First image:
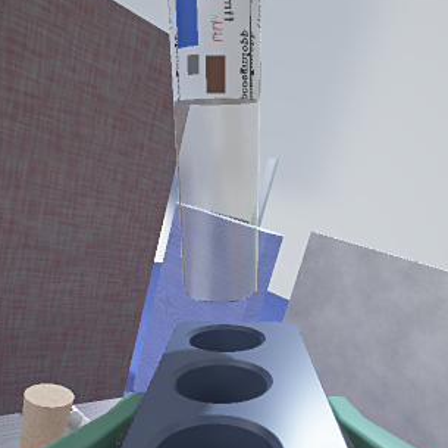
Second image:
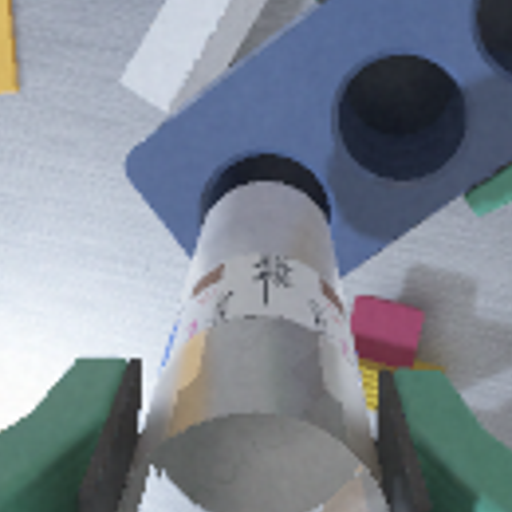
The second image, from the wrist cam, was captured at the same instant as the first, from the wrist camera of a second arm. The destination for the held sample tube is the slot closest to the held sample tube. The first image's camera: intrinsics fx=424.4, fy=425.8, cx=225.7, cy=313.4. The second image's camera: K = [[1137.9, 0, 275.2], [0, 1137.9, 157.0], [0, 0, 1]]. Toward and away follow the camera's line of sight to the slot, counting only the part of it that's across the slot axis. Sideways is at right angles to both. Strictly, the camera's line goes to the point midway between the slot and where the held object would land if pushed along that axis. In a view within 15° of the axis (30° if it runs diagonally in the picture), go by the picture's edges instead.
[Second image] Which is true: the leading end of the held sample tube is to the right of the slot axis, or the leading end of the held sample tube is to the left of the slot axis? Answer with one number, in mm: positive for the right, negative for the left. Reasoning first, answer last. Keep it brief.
Tip at (265, 245), slot at (267, 216)
Gap along the axis ≈ 18.5 mm
Pushed straight in, it lands at (274, 223)
Its miss has a component of 8.3 px to the right
Scale that way ≈ 4.43 px/mm
Offset = 8.3 / 4.43 = 1.9 mm
So: 1.9

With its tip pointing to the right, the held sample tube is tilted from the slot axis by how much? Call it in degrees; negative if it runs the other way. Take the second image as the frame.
-4

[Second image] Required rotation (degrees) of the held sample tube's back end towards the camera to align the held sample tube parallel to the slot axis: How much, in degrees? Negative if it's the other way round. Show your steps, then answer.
Tip at (265, 245)
50 mm back along its center line: (262, 315)
If it were straight, that would be at (235, 327)
The difference has a component of 21.2 px nearer to the camera
At about 5.66 px/mm, that's 21.2 / 5.66 = 3.7 mm
Its back end leans asin(3.7 / 50) = 4° that way, so its tip points further from the camera
So: -4
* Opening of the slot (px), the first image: (225, 337)
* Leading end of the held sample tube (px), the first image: (220, 291)
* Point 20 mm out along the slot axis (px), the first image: (225, 287)
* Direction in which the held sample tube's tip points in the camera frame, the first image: [0.01, 0.92, 0.38]
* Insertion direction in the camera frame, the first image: [-0.01, 0.96, 0.29]
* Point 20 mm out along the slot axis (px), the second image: (258, 240)
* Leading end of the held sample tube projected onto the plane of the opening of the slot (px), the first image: (220, 337)

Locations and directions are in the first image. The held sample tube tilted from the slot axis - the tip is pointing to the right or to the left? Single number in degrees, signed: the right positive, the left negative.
1
